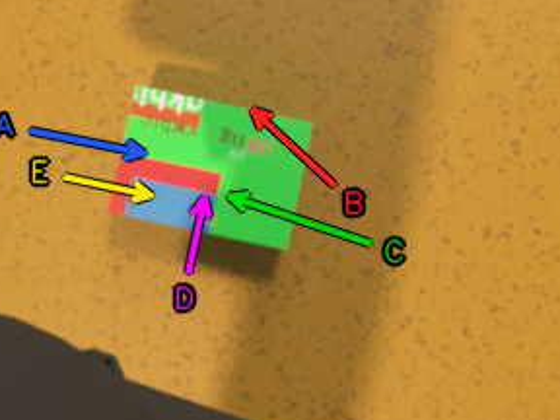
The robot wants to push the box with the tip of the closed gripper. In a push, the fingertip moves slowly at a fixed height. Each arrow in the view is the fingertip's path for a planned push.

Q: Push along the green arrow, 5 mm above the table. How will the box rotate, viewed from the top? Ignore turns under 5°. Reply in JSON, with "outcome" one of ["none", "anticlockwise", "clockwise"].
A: {"outcome": "clockwise"}
